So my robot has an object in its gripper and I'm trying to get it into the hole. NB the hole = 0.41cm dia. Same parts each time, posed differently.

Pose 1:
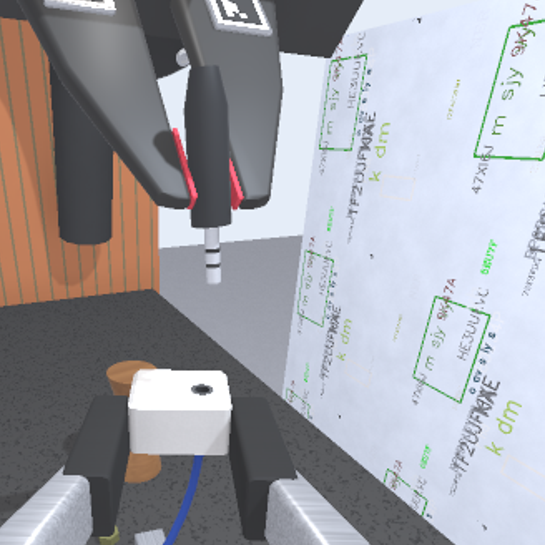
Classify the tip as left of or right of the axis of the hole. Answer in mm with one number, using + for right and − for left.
+1.9
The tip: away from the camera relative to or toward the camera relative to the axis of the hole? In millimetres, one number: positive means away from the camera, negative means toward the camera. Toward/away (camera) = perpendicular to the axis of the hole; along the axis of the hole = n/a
+0.6
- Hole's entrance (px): (202, 389)
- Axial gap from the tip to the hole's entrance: 29.6 mm

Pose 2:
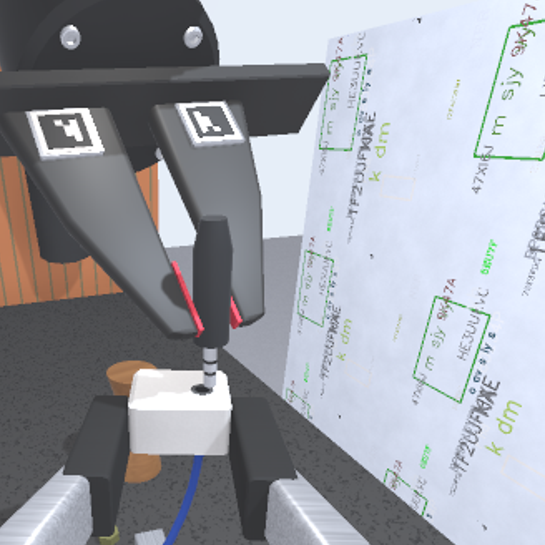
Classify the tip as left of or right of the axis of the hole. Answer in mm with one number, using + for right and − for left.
+2.0
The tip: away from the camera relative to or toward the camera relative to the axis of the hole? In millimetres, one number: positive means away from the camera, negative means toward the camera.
+0.7
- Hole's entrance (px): (202, 389)
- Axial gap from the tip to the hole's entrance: 0.8 mm

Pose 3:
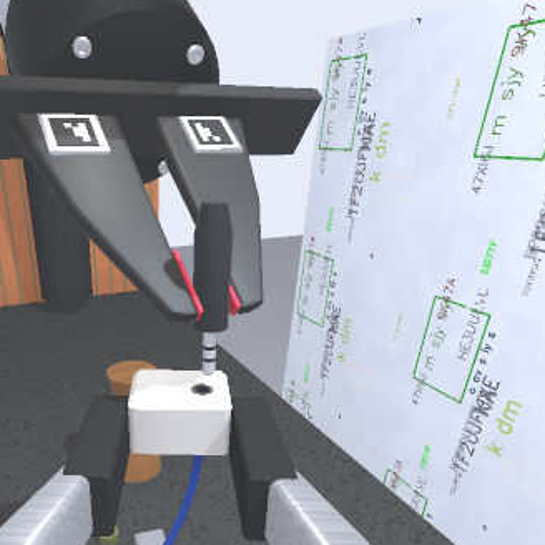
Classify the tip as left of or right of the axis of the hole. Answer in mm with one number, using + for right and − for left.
+1.6
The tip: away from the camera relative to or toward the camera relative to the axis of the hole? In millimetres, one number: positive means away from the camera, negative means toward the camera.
+2.9
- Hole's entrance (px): (202, 389)
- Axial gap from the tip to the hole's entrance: 3.6 mm

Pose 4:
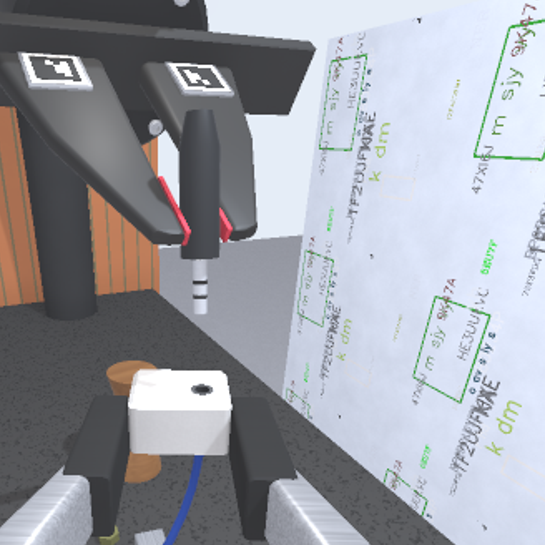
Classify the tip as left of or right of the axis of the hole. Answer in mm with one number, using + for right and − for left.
-1.2
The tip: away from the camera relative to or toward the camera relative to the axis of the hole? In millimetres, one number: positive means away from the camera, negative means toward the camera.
-1.2
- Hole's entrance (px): (202, 389)
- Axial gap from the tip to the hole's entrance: 22.1 mm

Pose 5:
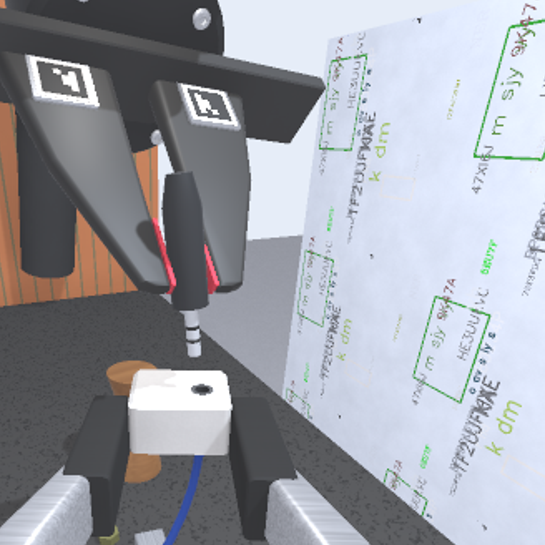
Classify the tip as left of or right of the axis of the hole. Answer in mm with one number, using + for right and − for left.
-2.2
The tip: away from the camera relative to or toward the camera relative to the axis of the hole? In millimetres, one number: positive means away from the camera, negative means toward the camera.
+0.1
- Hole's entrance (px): (202, 389)
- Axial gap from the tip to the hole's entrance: 10.1 mm

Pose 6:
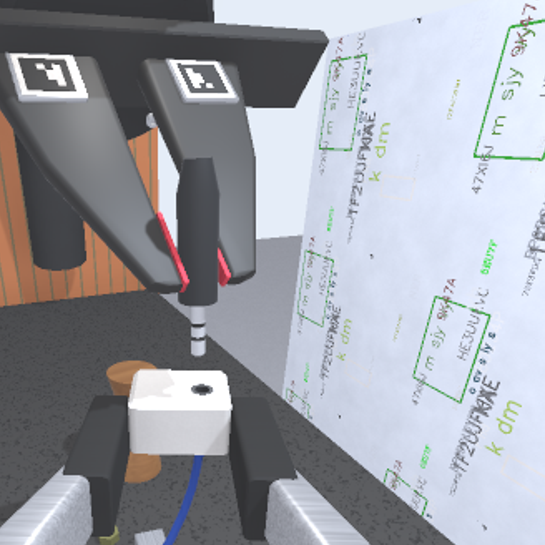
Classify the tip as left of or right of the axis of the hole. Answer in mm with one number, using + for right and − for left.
-1.4
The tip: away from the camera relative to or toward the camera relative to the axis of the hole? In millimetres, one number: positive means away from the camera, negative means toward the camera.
-5.7
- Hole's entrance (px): (202, 389)
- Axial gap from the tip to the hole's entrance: 13.2 mm

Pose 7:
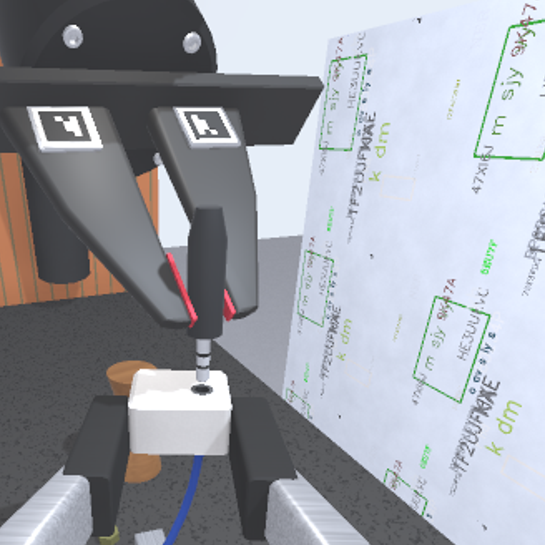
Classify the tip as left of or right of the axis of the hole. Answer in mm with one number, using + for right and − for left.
0.0
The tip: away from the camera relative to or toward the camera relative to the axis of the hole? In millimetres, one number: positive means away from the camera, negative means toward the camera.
0.0
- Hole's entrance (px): (202, 389)
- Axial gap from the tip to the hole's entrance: 2.8 mm
